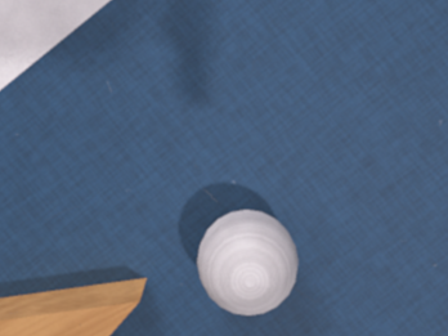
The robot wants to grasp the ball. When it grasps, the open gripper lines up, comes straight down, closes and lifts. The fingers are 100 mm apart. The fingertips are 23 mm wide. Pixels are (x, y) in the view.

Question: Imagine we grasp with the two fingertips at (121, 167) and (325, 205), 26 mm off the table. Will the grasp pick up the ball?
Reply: No
